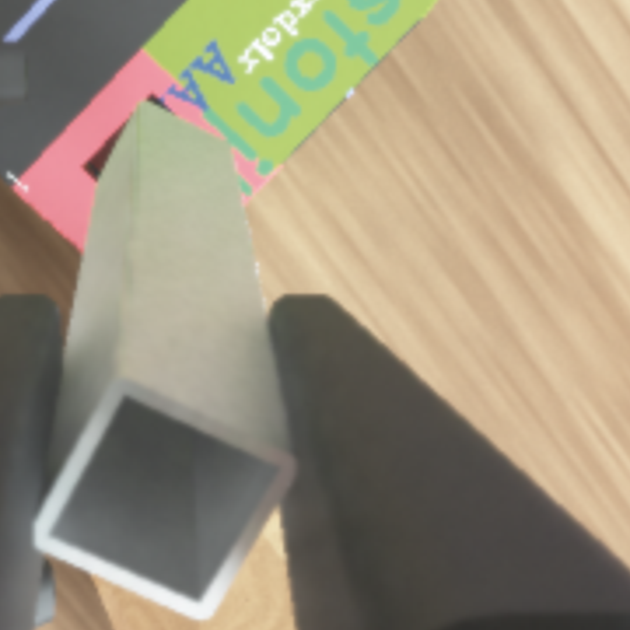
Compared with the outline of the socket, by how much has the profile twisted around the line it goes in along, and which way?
Anticlockwise, 16.7°.

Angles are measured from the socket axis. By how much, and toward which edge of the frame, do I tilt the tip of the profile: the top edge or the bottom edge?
6.6° toward the bottom edge

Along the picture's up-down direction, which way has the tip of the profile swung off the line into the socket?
Upward

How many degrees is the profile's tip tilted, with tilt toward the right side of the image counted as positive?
4.4°

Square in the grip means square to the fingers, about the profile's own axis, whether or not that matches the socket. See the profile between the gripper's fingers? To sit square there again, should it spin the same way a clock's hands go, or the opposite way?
It should spin the opposite way to a clock's hands, by 27.1°.

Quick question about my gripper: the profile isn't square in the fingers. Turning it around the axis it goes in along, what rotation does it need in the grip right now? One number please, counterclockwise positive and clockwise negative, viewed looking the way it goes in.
27.1°

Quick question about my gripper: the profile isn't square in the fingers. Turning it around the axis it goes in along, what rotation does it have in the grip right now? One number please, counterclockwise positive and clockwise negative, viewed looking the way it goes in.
-27.1°

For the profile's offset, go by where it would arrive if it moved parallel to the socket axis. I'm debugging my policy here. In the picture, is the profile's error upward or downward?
Upward

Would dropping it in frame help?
Yes
